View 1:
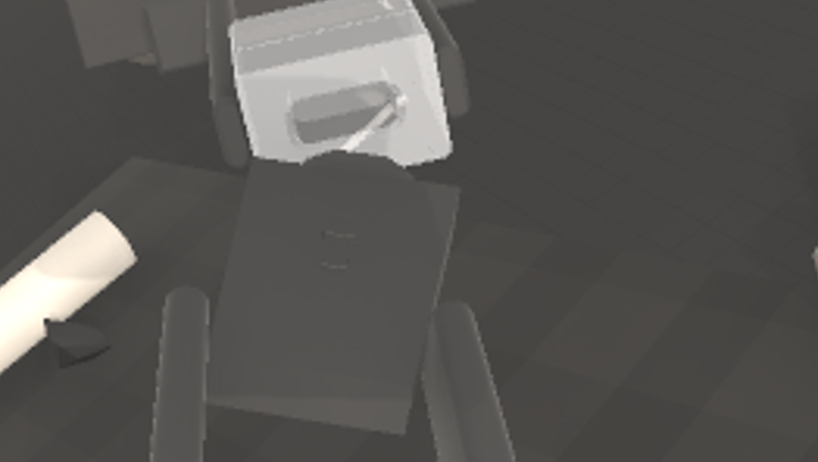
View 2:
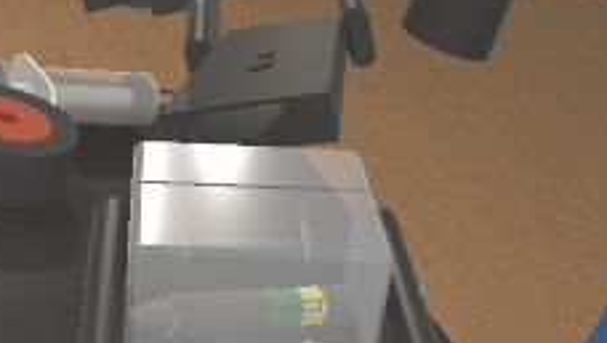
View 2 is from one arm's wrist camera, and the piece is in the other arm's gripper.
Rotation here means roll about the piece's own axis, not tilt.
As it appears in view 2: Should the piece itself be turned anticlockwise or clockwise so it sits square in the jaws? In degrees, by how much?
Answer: 0°
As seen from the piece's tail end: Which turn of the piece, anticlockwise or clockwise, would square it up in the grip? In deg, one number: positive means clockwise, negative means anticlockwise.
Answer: 0
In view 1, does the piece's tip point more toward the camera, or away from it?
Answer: away
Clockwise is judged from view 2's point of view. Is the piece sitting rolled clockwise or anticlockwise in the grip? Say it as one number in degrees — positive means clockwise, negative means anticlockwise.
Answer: 0
